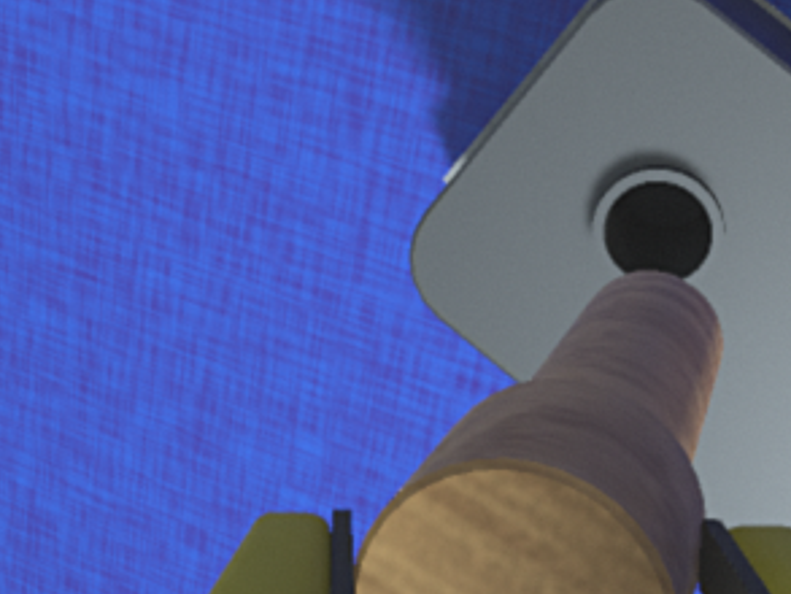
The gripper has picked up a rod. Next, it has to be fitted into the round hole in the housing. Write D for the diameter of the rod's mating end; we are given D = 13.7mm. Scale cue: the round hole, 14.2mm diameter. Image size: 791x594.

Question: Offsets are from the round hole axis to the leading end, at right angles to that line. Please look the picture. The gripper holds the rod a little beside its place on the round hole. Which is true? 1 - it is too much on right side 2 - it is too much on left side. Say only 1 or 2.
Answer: 1
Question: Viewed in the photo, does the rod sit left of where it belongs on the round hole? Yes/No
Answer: No
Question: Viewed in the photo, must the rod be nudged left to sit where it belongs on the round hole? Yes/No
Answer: Yes
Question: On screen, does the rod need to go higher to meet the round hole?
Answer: No
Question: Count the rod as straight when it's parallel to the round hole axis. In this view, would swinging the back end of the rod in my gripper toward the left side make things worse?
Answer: Yes
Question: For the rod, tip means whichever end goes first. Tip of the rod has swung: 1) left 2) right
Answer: 2
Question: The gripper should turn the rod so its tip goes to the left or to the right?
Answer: So the tip goes to the left.
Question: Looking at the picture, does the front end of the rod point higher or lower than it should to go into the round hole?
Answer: lower
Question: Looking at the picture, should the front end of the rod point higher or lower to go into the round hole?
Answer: higher
